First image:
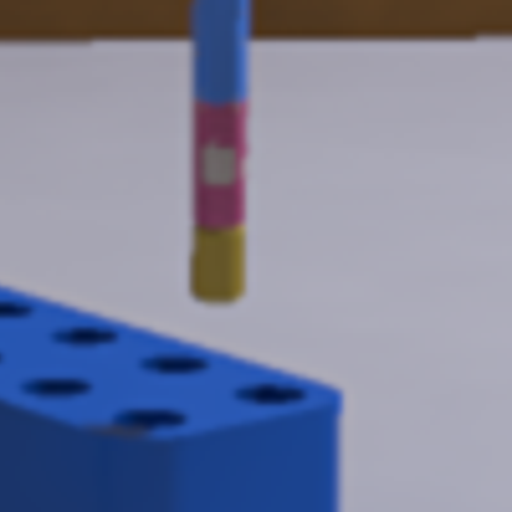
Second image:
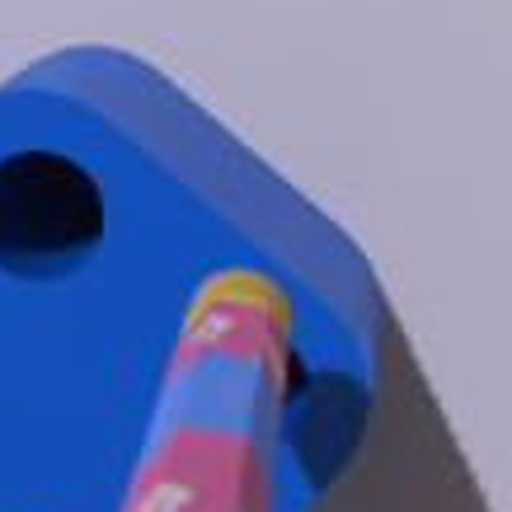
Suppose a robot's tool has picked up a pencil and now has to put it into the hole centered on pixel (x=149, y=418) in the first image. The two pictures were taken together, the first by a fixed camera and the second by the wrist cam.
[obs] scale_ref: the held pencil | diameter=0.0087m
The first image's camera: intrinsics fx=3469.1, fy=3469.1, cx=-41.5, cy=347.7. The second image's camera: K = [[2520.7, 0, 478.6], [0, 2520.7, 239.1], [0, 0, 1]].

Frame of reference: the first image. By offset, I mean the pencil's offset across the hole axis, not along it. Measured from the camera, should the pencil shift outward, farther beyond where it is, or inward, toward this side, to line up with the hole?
Outward

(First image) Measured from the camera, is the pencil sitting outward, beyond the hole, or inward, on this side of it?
Inward

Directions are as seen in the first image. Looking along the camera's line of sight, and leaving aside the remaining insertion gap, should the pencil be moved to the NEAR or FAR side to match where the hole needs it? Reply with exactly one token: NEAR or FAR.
FAR

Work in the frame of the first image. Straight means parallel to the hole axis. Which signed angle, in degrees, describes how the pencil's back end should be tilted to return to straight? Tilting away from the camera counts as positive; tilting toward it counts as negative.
+1.8°

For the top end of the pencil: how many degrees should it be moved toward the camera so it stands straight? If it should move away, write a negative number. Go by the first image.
-1.8°

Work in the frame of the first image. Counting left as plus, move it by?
10.8 mm

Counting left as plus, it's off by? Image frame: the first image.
-10.8 mm
